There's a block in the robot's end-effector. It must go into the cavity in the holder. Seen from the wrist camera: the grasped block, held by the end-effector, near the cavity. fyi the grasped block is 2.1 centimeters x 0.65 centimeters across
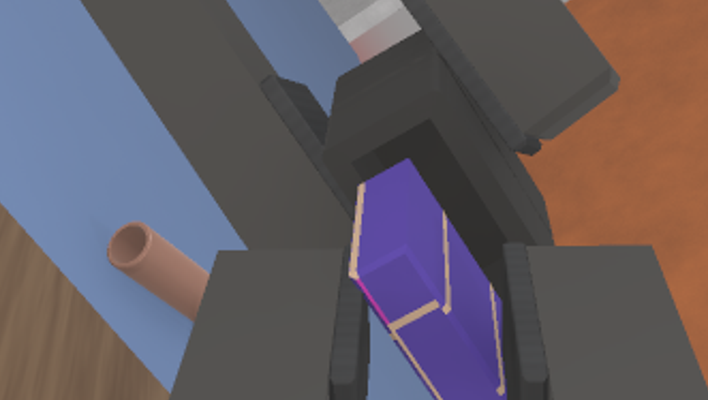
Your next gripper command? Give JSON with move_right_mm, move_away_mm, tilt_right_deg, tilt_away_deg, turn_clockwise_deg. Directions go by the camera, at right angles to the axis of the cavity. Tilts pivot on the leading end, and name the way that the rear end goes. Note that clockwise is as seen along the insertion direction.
{"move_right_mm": 1.7, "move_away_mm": -0.8, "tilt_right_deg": 0, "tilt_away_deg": 0, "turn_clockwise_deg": 0}
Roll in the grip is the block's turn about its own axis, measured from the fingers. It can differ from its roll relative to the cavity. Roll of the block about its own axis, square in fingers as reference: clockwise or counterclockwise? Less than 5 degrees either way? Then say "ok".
Counterclockwise
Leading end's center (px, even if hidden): (431, 243)
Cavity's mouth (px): (446, 227)
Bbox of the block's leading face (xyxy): [365, 162, 496, 321]
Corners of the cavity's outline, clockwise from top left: (350, 162), (429, 117), (538, 289), (461, 329)
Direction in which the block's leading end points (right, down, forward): [0.00, -0.35, 0.94]
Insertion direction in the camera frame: [0.00, -0.35, 0.93]
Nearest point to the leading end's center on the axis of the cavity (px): (446, 236)
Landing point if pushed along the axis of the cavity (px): (431, 233)
